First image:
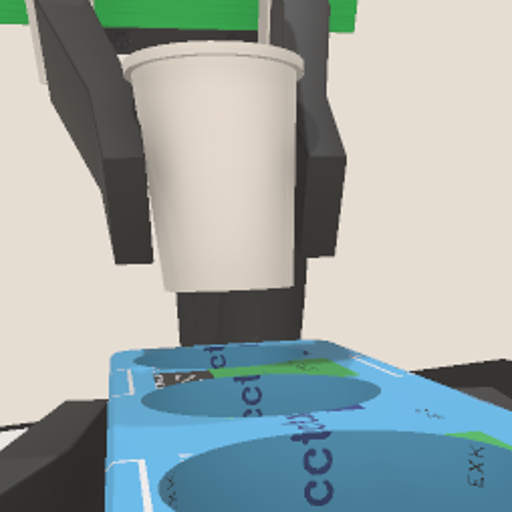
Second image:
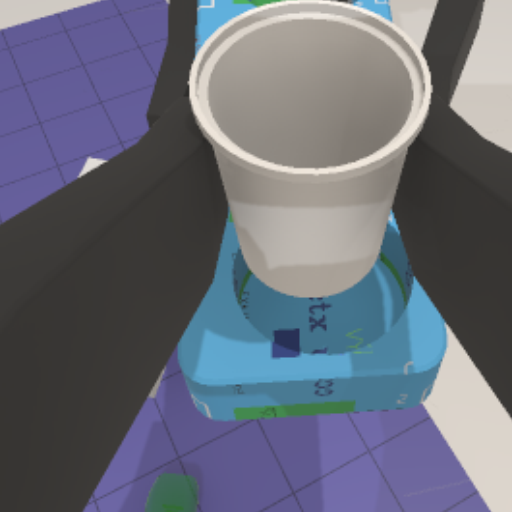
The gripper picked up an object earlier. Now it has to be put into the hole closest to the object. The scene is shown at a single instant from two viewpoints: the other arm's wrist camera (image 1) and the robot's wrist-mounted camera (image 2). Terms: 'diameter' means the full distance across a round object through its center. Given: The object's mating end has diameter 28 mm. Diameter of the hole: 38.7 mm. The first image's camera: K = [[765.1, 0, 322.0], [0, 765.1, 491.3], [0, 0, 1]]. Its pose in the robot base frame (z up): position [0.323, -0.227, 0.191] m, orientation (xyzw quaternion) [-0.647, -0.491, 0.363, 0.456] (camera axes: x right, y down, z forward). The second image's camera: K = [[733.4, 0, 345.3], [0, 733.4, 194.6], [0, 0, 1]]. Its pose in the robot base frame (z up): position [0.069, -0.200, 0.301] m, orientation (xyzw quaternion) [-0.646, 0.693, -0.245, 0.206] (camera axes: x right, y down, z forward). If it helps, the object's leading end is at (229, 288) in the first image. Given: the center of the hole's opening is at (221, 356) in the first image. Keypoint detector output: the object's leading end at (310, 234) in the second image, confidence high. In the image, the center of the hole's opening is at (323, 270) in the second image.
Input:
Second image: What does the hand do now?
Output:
It's lined up and straight, so slide it straight in.
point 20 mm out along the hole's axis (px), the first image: (215, 262)
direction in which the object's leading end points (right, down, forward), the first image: [0.04, 0.96, 0.29]
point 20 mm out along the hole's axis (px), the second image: (324, 218)
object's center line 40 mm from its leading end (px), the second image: (311, 95)
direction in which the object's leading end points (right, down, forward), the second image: [-0.04, 0.58, 0.81]
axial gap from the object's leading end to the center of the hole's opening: 15 mm
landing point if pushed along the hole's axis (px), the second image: (311, 271)
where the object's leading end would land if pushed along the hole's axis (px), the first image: (233, 355)
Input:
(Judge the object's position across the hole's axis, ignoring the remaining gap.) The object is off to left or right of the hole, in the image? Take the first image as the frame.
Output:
Right
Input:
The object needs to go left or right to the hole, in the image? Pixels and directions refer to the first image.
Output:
Left
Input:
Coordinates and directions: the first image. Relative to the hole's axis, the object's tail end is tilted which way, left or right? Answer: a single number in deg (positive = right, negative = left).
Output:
0
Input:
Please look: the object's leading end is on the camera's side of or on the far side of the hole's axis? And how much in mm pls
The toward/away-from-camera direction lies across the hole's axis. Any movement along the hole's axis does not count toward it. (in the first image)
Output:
0 mm
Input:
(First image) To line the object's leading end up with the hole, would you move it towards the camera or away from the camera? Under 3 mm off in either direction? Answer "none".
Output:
none
